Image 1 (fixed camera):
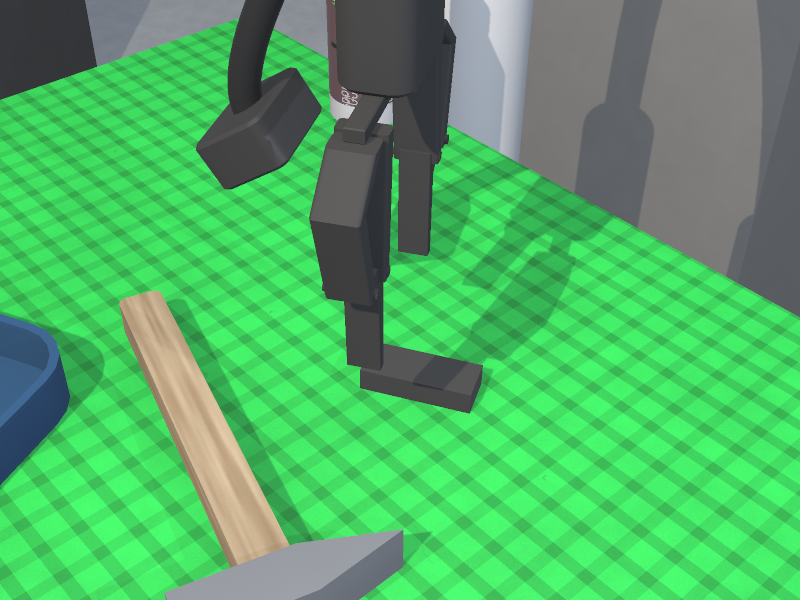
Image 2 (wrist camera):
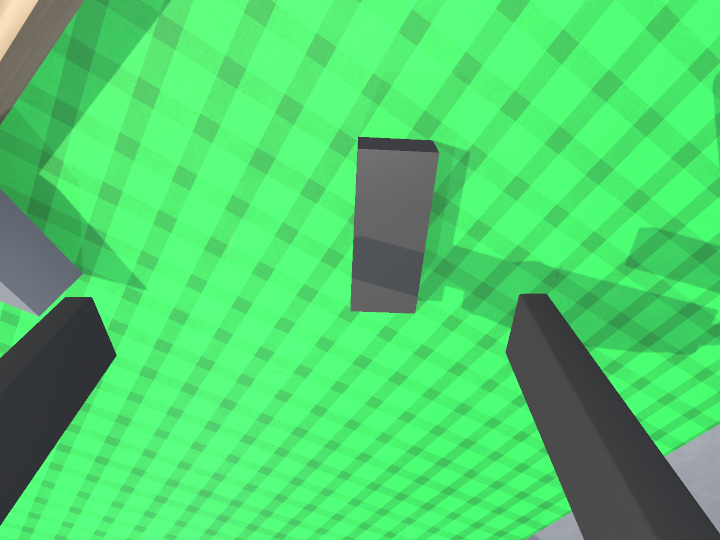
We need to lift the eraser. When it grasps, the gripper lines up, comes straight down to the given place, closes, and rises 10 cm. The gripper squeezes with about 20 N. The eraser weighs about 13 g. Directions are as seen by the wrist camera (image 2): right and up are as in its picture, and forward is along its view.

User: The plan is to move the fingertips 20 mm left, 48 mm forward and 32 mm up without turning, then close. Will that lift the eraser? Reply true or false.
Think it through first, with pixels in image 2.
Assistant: Open fingertips: [133, 202] and [389, 200]
Their height above the table: 8 mm
Way in: a finger hits the eraser at [406, 225].
Answer: false

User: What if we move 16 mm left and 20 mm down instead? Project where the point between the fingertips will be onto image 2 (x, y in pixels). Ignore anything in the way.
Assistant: [222, 433]

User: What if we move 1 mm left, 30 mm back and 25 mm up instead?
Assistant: [269, 151]

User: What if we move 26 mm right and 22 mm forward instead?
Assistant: [426, 314]

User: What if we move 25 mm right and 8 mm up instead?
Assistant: [439, 287]

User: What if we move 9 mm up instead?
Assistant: [308, 277]

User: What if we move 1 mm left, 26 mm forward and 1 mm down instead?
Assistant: [315, 315]
